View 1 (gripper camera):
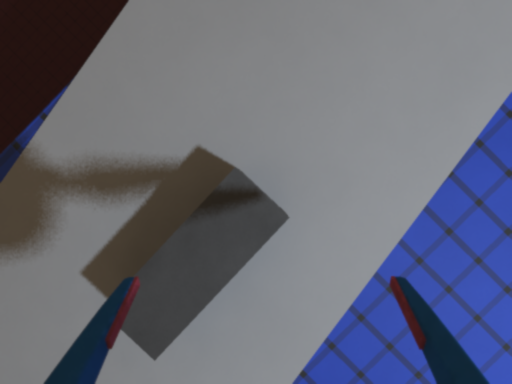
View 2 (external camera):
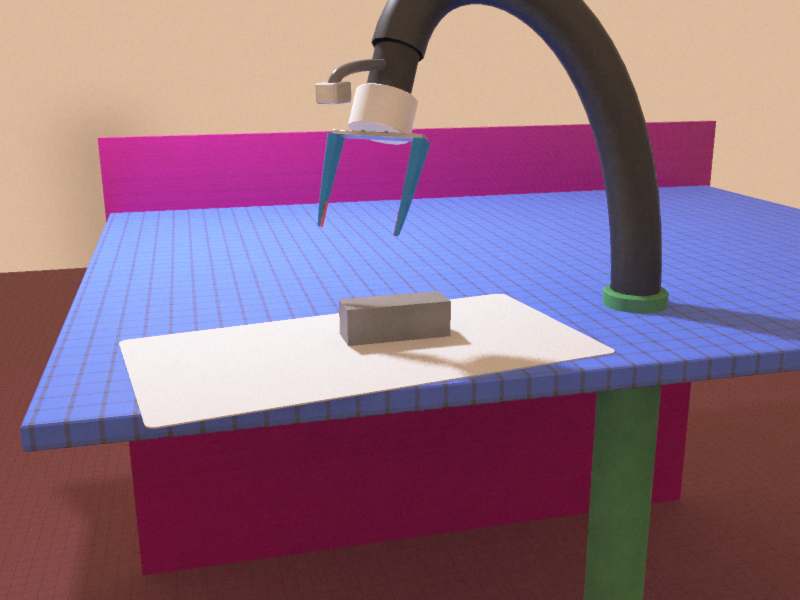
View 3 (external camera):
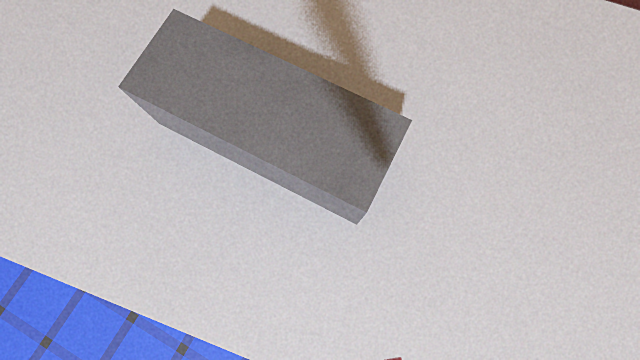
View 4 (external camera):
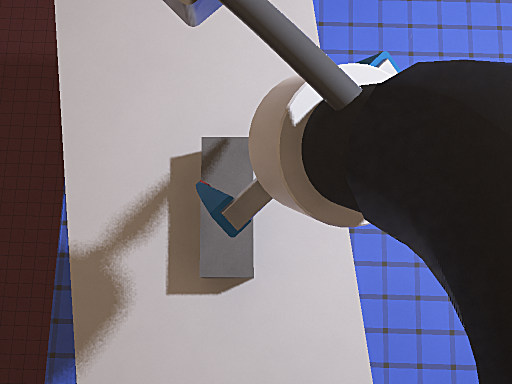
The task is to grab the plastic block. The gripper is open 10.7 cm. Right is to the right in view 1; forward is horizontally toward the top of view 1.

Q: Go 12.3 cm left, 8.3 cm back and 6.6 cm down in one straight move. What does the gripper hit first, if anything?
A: Nothing
